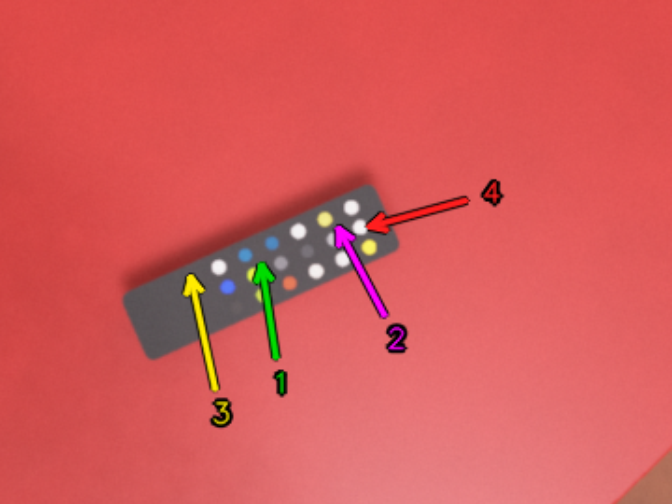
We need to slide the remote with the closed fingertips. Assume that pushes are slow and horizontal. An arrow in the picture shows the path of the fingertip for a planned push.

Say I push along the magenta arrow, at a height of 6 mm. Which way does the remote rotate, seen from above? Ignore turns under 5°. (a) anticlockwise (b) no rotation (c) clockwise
a
